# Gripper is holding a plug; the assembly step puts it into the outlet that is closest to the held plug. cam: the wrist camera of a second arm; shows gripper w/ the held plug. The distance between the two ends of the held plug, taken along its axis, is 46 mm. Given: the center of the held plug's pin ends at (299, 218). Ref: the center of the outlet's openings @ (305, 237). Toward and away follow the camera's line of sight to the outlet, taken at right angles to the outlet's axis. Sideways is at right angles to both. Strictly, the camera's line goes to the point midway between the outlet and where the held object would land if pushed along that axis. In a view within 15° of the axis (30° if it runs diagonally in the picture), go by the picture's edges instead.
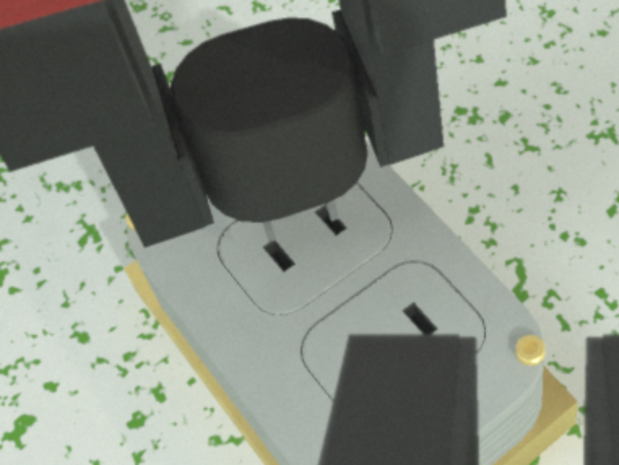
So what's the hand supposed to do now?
Turn the plug 18 degrees counterclockwise, as seen from its top. Then guide it straight in.
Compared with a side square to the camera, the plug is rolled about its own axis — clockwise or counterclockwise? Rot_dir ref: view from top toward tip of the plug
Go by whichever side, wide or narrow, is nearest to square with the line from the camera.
counterclockwise
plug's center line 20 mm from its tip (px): (285, 160)
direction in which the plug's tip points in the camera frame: [-0.02, 0.62, 0.78]
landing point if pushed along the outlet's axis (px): (305, 238)
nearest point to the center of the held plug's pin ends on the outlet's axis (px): (299, 218)
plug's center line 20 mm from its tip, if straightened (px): (283, 161)
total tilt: 1 degree
